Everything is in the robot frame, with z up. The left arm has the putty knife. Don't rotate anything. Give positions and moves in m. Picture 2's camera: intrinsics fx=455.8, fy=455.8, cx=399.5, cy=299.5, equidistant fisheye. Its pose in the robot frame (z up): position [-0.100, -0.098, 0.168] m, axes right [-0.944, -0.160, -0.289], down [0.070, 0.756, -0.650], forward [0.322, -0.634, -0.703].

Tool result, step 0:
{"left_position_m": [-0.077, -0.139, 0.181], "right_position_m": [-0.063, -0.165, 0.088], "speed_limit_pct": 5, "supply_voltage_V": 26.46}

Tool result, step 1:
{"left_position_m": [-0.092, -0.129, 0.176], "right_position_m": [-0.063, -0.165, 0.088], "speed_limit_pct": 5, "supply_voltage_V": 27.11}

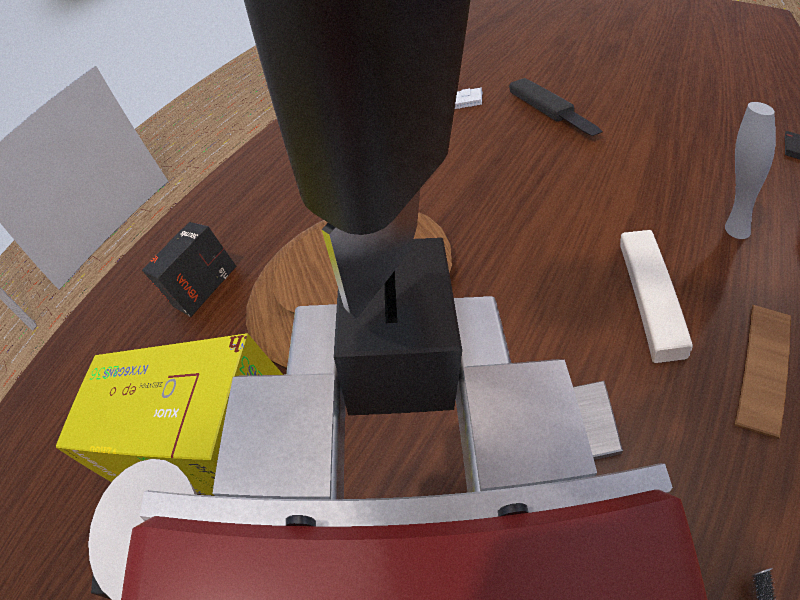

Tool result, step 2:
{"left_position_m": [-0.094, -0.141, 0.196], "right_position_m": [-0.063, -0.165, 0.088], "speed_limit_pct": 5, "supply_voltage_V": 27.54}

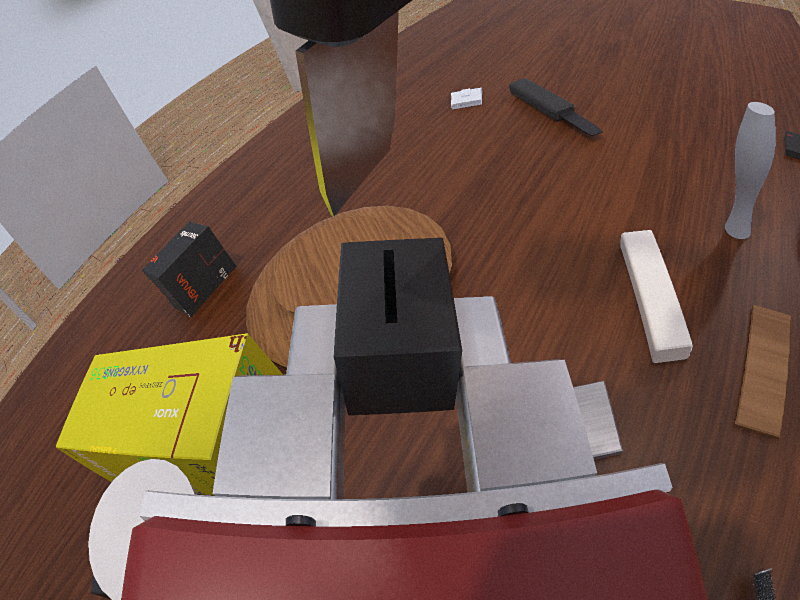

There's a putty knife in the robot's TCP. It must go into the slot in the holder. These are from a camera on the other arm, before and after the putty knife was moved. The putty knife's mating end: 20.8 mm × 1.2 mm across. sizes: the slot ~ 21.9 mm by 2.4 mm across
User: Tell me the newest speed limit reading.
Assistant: 5%
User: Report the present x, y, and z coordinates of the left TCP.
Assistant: [-0.094, -0.141, 0.196]
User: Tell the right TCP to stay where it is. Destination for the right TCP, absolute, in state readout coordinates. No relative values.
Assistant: [-0.063, -0.165, 0.088]
